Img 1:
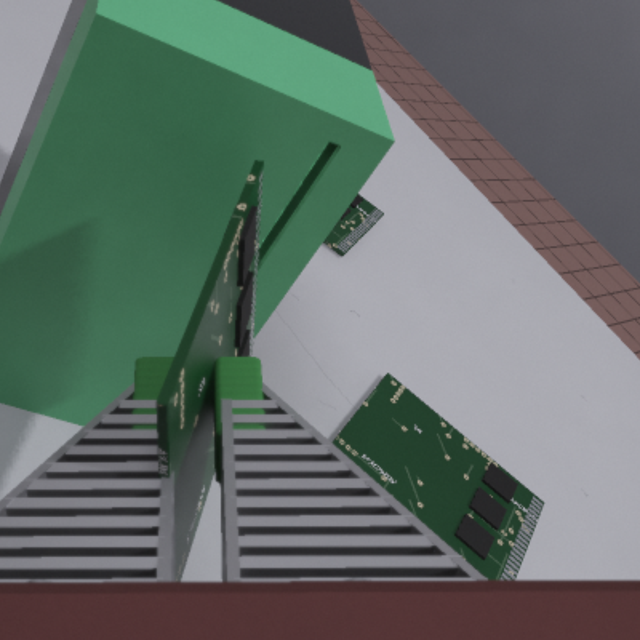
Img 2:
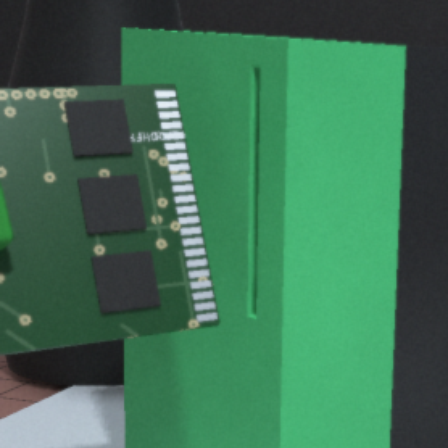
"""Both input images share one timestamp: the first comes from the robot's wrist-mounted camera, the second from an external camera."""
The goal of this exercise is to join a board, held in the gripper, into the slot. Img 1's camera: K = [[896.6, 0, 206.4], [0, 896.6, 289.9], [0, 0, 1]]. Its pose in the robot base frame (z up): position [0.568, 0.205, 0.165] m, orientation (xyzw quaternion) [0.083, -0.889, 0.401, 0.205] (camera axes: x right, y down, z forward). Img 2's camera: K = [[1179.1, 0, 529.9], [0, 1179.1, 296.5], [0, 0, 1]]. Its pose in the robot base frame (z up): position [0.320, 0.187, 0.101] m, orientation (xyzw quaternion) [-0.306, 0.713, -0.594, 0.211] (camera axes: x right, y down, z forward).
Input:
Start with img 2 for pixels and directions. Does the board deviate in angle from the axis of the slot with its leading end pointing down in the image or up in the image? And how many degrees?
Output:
up, 1.6 degrees
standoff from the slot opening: 9 mm
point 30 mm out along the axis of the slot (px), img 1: (287, 339)
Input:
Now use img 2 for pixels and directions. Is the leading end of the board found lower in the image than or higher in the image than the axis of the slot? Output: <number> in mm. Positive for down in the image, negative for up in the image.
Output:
1
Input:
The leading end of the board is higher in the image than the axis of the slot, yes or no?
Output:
no
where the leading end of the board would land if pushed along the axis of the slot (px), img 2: (240, 200)
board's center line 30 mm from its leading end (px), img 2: (20, 217)
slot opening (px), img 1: (275, 234)
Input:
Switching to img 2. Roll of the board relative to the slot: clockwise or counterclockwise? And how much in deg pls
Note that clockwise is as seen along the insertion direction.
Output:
counterclockwise, 25.2 degrees
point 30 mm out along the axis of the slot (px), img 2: (99, 202)
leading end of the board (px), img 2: (196, 203)
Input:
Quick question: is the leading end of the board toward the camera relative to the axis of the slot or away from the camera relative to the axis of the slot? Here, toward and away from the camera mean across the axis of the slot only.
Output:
away
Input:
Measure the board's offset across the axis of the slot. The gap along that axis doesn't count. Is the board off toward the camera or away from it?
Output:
away
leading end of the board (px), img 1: (254, 262)
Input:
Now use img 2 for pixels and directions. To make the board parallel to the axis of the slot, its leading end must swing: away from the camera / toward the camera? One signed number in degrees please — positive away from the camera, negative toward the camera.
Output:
15.3
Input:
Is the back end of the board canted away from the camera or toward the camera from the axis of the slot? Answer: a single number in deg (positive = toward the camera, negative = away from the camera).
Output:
-15.3
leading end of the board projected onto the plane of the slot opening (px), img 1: (251, 233)
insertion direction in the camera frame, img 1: [-0.02, -0.67, 0.75]
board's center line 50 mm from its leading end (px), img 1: (185, 456)
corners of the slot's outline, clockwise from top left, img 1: (329, 143), (338, 147), (228, 311), (220, 308)
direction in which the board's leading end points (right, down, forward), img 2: [0.85, -0.12, 0.51]
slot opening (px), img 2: (253, 194)
